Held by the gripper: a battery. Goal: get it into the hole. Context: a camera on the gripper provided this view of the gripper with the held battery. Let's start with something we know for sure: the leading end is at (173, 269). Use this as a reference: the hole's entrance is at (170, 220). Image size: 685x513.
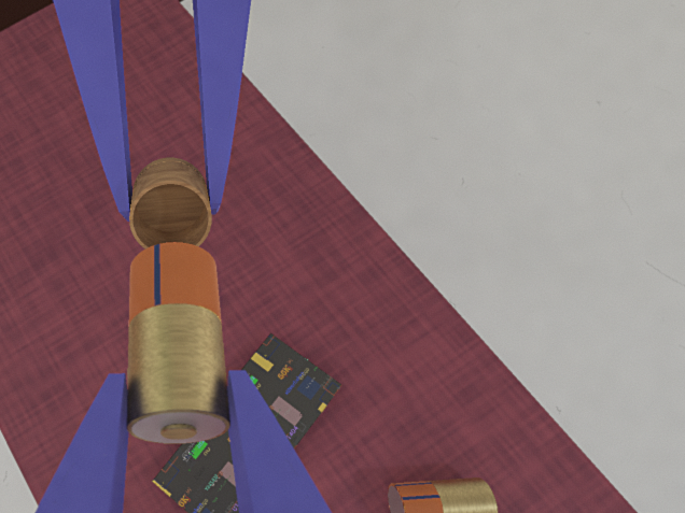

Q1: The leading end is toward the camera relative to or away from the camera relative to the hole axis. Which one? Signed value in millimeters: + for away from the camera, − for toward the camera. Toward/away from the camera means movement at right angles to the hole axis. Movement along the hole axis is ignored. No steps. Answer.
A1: +0.5
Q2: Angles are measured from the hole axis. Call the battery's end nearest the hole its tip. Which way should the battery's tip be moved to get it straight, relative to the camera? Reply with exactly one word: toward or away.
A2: away
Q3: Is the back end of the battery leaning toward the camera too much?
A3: No
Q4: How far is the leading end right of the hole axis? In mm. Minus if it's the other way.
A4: +0.4
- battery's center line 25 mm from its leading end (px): (175, 341)
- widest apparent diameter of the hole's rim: 75 px
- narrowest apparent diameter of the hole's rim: 69 px
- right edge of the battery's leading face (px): (215, 268)
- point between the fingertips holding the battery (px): (177, 391)
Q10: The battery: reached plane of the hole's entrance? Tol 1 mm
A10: no
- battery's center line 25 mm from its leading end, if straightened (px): (174, 318)
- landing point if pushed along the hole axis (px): (171, 222)
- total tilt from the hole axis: 22 degrees
